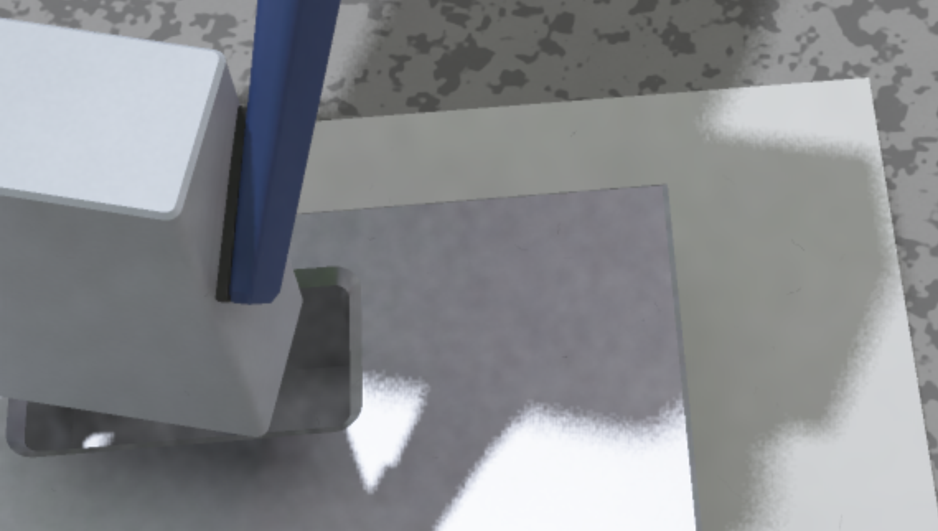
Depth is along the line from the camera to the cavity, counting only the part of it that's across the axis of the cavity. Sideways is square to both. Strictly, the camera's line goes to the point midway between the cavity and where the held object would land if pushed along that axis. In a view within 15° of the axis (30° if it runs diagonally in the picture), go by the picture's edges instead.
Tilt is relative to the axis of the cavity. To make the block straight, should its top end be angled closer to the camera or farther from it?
It should be angled farther from the camera.

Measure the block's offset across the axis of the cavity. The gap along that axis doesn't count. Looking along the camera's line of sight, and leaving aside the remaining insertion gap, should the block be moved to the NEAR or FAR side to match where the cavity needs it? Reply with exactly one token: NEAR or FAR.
FAR

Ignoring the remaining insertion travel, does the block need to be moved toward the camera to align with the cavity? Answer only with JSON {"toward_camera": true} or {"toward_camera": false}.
{"toward_camera": false}

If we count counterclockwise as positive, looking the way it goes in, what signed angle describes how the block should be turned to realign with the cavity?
14°

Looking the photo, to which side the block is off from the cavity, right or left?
Left

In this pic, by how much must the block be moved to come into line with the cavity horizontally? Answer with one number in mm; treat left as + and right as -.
-6.3 mm
